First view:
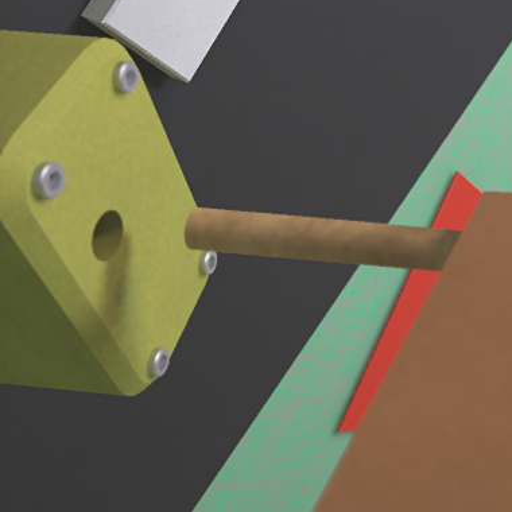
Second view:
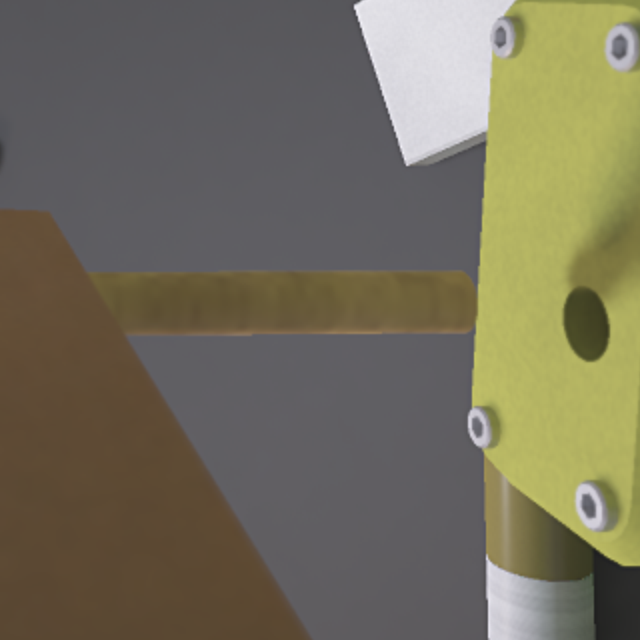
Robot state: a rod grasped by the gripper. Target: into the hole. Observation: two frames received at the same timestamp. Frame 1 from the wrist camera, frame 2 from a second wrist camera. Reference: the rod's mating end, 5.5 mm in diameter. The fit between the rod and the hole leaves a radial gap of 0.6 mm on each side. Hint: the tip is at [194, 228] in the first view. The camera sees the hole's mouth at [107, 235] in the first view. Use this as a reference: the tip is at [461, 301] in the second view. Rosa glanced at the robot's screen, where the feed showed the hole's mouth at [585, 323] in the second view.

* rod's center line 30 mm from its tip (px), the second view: [136, 303]
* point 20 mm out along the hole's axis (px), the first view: [259, 249]
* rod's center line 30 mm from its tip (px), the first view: [419, 248]
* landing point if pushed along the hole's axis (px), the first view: [122, 222]
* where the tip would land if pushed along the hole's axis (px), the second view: [564, 301]
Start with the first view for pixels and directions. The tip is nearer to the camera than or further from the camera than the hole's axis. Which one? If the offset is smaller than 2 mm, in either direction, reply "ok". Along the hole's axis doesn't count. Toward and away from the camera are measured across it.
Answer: further
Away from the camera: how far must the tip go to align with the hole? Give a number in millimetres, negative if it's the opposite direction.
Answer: -3
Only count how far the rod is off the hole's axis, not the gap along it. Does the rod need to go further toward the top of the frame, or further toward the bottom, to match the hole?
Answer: Further toward the bottom
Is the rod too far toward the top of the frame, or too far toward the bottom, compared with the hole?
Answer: Too far toward the top
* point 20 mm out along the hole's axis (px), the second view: [368, 325]
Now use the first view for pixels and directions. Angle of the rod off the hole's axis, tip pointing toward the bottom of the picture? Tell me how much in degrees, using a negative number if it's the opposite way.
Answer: 0
